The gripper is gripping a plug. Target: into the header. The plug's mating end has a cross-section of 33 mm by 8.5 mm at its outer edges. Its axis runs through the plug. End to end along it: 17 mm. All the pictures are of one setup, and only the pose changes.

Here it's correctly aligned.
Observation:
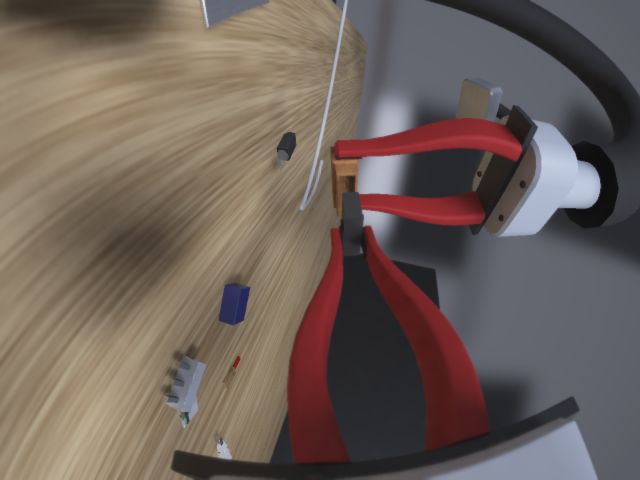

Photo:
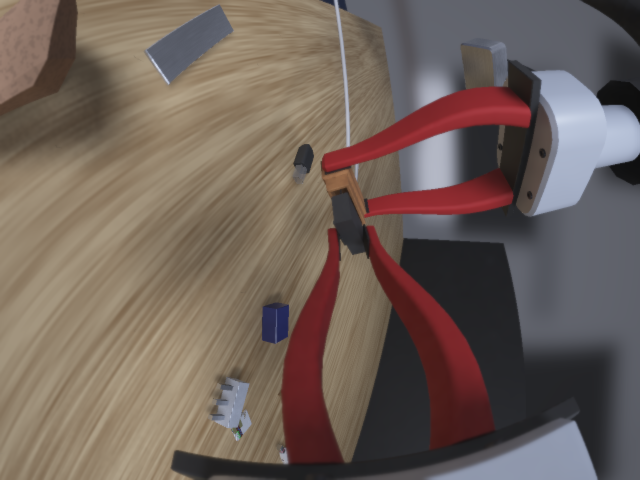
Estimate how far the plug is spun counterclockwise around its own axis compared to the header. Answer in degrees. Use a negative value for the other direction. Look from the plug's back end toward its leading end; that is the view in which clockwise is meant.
0
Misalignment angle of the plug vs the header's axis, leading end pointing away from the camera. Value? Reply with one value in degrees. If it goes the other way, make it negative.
-3
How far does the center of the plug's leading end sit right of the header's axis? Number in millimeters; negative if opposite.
0.0
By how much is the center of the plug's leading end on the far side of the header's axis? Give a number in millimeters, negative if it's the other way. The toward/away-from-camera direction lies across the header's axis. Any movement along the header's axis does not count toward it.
0.0
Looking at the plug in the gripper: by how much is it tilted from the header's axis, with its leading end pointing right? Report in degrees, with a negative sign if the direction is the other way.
0
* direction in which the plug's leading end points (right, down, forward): [-0.06, -0.85, 0.52]

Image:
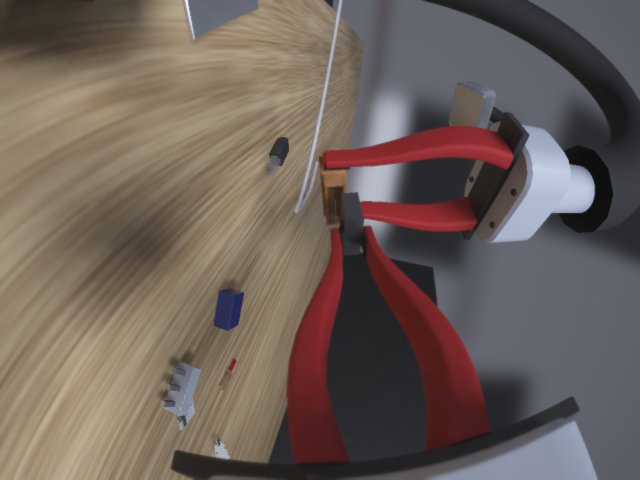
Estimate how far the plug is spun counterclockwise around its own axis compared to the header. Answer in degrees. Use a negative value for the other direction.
0
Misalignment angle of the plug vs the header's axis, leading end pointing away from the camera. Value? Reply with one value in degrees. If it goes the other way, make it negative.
-2
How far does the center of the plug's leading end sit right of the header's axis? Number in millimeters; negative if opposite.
6.8
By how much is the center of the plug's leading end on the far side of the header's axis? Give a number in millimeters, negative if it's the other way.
-4.5
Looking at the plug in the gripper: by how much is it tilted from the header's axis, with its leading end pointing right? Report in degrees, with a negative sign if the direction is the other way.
-1
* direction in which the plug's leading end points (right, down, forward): [-0.08, -0.85, 0.52]

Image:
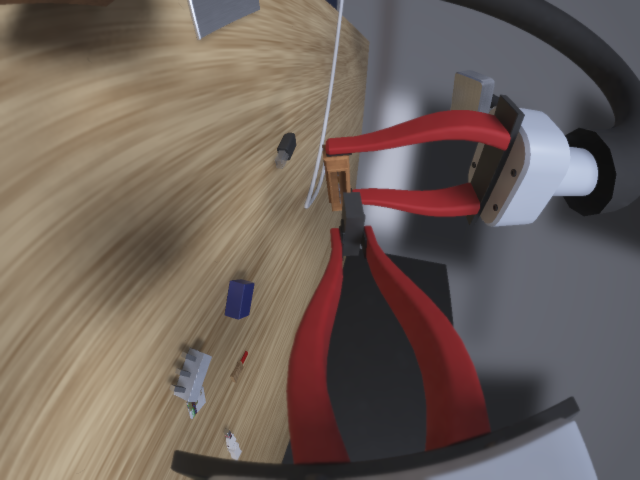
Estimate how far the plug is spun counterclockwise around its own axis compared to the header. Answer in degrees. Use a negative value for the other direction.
-6
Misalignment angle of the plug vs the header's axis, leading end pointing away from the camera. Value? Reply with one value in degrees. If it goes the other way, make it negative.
0
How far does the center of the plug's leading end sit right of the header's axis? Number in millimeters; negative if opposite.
3.9
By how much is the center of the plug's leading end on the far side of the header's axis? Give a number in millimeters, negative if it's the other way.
-3.0
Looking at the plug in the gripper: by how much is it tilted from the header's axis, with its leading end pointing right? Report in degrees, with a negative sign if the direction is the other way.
0
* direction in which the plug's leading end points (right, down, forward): [-0.05, -0.83, 0.56]

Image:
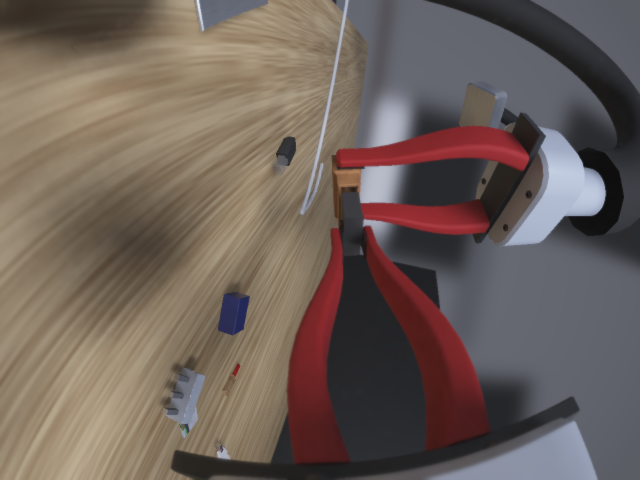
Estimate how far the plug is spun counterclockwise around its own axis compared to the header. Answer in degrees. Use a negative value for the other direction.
0
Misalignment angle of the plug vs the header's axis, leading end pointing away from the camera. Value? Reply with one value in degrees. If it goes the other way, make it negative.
0
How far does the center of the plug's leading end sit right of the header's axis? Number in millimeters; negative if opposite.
-0.1
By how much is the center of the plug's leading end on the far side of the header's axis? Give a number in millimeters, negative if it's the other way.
0.0
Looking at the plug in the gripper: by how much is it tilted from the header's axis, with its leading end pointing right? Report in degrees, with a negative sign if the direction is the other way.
0
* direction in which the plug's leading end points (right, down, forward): [-0.05, -0.83, 0.56]

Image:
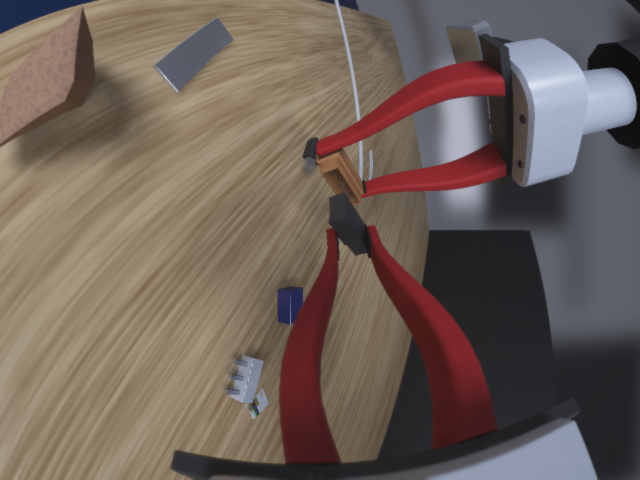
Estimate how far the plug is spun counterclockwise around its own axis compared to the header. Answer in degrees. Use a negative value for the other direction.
0
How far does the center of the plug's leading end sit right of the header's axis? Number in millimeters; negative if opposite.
2.1
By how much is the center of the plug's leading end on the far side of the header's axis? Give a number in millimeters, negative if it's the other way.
-1.8
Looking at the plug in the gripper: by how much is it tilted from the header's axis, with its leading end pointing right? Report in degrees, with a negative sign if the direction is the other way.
2
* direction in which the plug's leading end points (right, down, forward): [0.01, -0.83, 0.55]

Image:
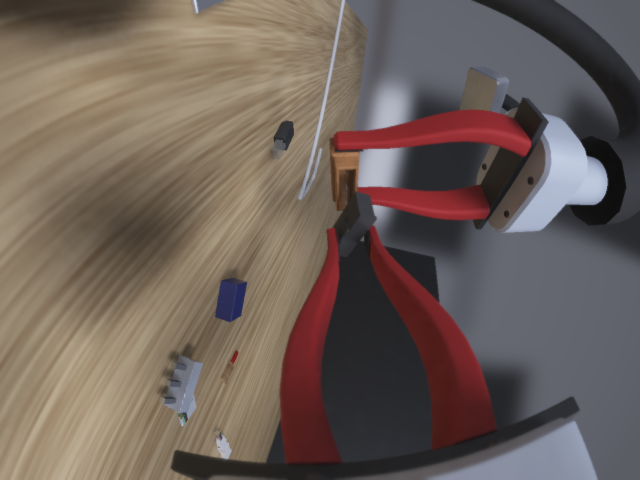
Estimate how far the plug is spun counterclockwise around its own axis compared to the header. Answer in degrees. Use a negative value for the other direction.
-24
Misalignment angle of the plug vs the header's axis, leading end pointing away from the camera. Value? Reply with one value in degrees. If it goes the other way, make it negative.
5
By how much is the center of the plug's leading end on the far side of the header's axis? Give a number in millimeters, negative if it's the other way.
8.3
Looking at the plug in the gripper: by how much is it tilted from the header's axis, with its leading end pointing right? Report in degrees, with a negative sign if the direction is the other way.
-1
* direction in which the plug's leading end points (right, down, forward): [-0.05, -0.81, 0.59]

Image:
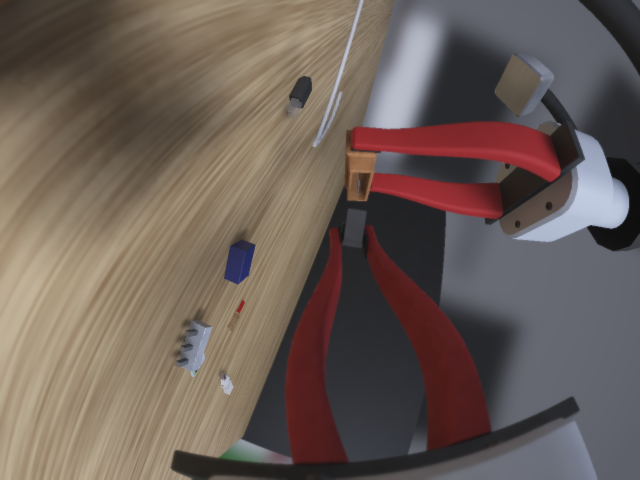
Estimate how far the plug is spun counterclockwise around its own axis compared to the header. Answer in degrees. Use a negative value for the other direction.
0
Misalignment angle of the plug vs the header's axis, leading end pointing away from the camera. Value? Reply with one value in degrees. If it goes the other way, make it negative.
-19
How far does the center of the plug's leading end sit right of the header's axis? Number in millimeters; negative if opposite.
-1.6
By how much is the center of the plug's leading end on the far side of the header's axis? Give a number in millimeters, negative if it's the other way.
1.5
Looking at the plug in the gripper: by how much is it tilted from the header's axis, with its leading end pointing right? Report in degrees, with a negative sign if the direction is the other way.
8
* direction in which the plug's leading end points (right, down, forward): [0.14, -0.99, -0.10]
